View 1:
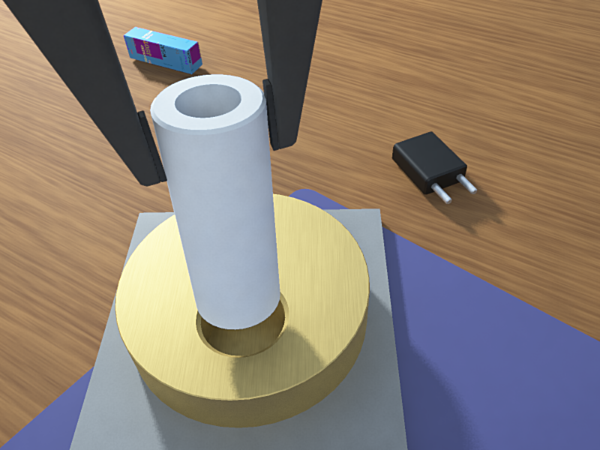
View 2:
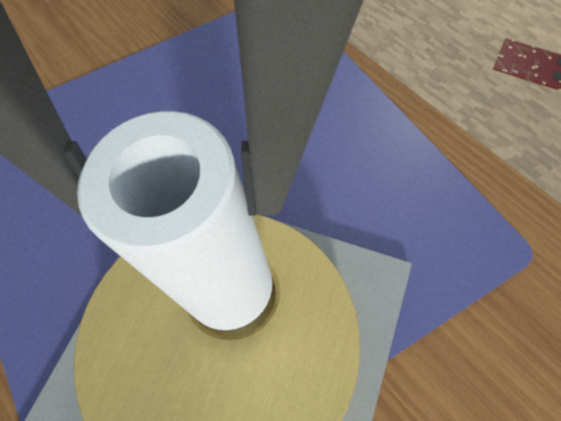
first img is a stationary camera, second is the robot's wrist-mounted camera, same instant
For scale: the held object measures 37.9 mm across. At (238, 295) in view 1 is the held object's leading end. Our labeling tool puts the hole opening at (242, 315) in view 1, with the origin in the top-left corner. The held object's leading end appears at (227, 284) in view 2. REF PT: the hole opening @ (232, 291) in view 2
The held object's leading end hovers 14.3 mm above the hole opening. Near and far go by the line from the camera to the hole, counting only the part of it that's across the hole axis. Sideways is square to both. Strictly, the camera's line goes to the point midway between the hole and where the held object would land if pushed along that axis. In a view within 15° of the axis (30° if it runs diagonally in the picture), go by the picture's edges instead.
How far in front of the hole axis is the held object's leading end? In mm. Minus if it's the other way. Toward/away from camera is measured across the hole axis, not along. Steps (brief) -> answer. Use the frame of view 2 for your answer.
View 2: tip at (227, 284), hole at (232, 291)
View 1: tip at (238, 295), hole at (242, 315)
Let g be the gap along the axis, d the offset away from view 2's camera, and s the offset to the right in view 2
s ≈ -0.7 mm
In view 2 it looks 3.5 mm out along the axis: 0.34 g + 0.94 d = 3.5
In view 1 it looks 9.4 mm out along the axis: 0.56 g - 0.73 d - 0.38 s = 9.4
Solving: g = 14.4 mm, d = -1.5 mm
Answer: 1.5
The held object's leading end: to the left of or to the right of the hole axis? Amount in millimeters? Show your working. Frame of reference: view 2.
Tip at (227, 284), hole at (232, 291)
Gap along the axis ≈ 14.3 mm
Pushed straight in, it lands at (231, 295)
Its miss has a component of 1.6 px to the left
Scale that way ≈ 2.23 px/mm
Offset = 1.6 / 2.23 = 0.7 mm
Answer: left, 0.7 mm
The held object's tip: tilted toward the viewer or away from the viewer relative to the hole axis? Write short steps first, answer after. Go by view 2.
Tip at (227, 284)
50 mm back along its center line: (201, 244)
If it were straight, that would be at (208, 233)
The difference has a component of 7.1 px toward the viewer
At about 2.69 px/mm, that's 7.1 / 2.69 = 2.6 mm
Its upper end leans asin(2.6 / 50) = 3° that way, so its tip points away from the viewer
Answer: away
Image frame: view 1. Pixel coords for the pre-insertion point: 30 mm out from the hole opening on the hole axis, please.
(234, 276)
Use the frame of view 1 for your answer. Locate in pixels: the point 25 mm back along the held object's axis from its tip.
(232, 256)
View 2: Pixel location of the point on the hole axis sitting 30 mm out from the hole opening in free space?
(223, 267)
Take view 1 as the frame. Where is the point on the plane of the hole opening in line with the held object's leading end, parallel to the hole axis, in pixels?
(241, 312)
